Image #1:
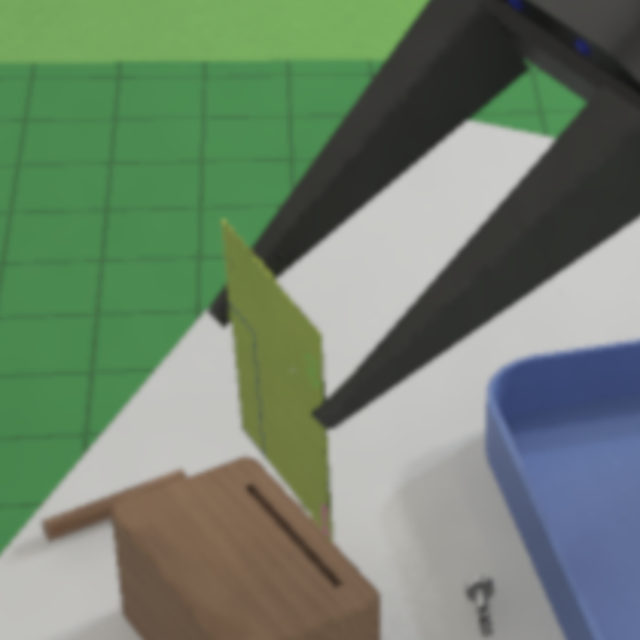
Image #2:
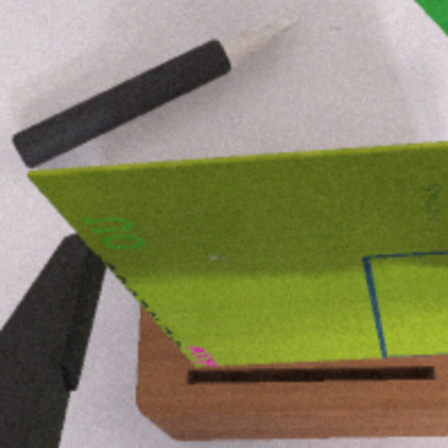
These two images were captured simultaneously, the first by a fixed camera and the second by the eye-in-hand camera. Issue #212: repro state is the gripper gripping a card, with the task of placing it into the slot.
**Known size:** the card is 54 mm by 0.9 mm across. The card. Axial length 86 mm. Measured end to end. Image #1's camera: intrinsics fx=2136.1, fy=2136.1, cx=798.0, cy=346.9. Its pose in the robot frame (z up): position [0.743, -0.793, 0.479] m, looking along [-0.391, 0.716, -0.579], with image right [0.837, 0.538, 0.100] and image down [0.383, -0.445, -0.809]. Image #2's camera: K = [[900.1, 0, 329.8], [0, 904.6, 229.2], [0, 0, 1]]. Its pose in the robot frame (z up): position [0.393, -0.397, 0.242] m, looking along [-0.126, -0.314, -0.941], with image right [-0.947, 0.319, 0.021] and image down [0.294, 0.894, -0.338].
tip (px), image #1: (286, 484)
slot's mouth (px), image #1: (292, 534)
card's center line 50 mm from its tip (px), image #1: (277, 367)
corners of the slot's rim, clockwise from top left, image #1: (243, 486), (252, 483), (344, 584), (334, 588)
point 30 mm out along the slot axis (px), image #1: (288, 457)
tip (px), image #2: (323, 358)
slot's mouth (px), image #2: (311, 374)
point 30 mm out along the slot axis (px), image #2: (311, 345)
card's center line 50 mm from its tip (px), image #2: (286, 268)
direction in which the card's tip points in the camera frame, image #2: [0.11, 0.41, 0.90]
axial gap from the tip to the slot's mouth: 18.1 mm
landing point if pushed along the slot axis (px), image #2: (322, 375)
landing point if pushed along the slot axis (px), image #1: (288, 529)
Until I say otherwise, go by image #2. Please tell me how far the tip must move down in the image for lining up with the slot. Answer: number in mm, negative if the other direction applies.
-0.1
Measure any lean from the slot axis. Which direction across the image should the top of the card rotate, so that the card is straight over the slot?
Right
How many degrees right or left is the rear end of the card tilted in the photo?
8° left.
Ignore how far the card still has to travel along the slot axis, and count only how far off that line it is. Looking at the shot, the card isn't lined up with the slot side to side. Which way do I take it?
Left
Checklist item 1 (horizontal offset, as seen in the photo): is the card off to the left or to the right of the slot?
Right
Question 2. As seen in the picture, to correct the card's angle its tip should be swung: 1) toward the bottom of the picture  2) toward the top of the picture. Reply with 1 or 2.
2
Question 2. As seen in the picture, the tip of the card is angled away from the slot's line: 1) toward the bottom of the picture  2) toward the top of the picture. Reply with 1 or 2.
1
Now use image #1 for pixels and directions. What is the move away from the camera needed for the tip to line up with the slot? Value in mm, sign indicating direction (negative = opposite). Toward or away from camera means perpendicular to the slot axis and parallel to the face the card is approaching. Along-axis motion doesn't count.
-2.2
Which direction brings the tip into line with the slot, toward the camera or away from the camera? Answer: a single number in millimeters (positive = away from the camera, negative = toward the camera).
-2.2
